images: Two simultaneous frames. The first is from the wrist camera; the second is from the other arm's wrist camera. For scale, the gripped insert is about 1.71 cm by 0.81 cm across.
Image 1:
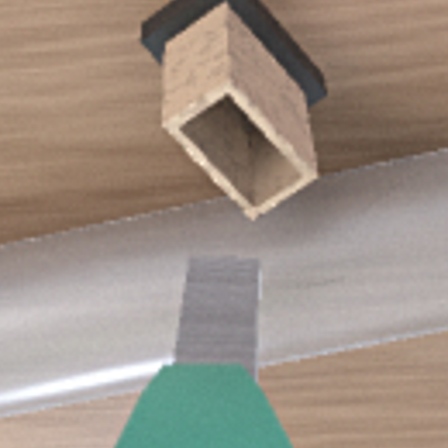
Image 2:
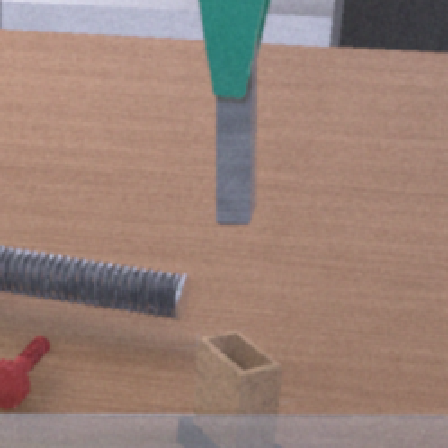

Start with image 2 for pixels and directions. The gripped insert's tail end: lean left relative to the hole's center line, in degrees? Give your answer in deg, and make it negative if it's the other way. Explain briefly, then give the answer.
Tip at (236, 216)
20 mm back along its center line: (236, 135)
If it were straight, that would be at (242, 138)
The difference has a component of 6.0 px left
At about 4.24 px/mm, that's 6.0 / 4.24 = 1.4 mm
Its tail end leans asin(1.4 / 20) = 4° that way, so its tip points right
=> 4
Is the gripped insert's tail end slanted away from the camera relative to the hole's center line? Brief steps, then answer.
If it were straight, the gripped insert would be seen about 69° from end-on
It's seen about 76° from end-on
Its tail end leans 76 - 69 = 7° away from the camera, so its tip points towards the camera
=> yes
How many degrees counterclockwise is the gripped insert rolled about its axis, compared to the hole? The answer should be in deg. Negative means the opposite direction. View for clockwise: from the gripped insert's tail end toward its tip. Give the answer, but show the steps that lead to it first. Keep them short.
Across its tip, its midline runs from (223, 216) to (249, 217)
Matched to the hole, that would run from (225, 218) to (247, 215)
So it's rolled about 38° clockwise
=> -38
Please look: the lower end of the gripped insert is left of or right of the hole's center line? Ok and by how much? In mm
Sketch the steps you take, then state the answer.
Tip at (236, 216), hole at (239, 351)
Gap along the axis ≈ 36.7 mm
Pushed straight in, it lands at (225, 349)
Its miss has a component of 13.6 px left
Scale that way ≈ 3.92 px/mm
Offset = 13.6 / 3.92 = 3.5 mm
=> left, 3.5 mm
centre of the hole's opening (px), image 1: (241, 152)
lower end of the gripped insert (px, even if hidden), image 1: (224, 316)
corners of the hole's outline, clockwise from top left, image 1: (177, 127), (227, 92), (303, 177), (254, 209)
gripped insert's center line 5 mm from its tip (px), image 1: (222, 341)
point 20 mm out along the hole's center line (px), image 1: (247, 234)
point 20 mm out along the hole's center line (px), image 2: (245, 280)
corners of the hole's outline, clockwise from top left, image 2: (206, 339), (235, 332), (274, 363), (243, 370)
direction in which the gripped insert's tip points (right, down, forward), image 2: [0.03, 0.95, 0.30]
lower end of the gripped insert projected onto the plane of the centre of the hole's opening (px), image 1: (217, 152)
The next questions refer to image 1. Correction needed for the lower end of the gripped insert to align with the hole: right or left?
right
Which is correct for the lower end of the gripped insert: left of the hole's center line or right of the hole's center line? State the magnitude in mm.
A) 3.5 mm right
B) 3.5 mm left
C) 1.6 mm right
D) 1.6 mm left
B
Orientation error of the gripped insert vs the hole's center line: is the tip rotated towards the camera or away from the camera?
away
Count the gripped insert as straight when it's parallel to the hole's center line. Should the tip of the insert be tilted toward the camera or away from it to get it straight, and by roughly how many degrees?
Toward the camera, 7°
